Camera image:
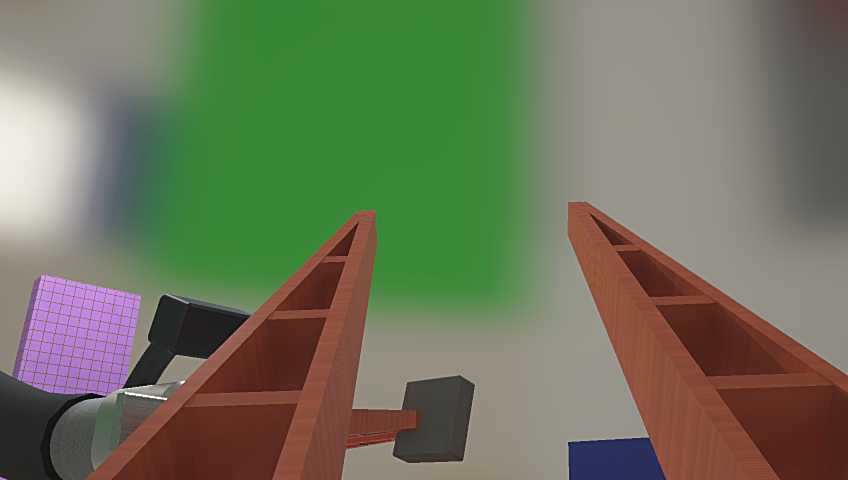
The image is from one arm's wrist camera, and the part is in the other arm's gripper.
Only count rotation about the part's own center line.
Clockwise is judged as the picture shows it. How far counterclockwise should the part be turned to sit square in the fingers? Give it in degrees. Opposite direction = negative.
14

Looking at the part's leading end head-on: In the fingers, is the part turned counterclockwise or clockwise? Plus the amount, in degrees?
14° clockwise

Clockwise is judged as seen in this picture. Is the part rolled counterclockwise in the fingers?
no
